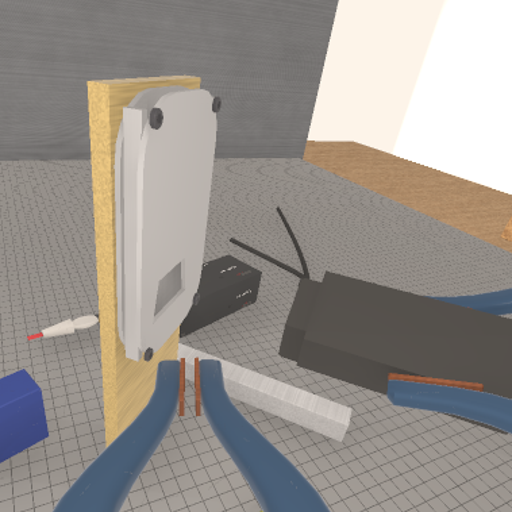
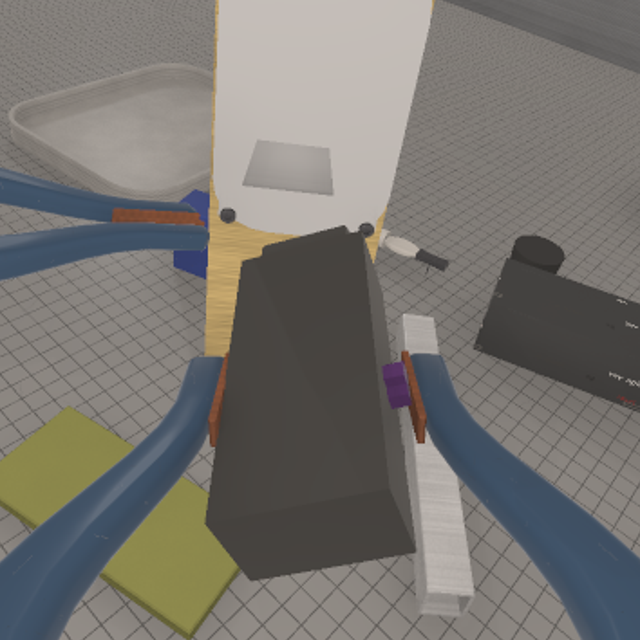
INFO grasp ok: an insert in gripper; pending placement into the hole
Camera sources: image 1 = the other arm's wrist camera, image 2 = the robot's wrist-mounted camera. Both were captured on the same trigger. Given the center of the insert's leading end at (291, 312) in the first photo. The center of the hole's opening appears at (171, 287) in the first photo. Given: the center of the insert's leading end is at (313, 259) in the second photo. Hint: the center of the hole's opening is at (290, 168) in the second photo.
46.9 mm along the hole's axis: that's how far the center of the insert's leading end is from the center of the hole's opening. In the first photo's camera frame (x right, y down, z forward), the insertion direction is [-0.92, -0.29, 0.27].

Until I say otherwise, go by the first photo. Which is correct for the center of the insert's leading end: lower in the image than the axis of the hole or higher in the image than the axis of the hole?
Higher
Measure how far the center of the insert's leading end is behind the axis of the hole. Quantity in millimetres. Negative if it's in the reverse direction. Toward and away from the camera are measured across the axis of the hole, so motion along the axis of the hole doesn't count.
6.1
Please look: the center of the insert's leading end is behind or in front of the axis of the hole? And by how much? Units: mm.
Behind, 6.1 mm
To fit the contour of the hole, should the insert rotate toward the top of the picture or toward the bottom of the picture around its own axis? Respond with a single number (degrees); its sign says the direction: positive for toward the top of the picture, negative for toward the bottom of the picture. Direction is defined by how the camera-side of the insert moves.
25
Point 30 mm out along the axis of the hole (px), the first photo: (243, 309)
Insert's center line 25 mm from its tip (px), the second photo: (313, 324)
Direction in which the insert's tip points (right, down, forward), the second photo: [-0.03, -0.62, 0.78]
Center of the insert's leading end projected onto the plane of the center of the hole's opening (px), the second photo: (313, 170)
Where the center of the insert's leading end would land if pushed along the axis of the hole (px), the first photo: (179, 279)
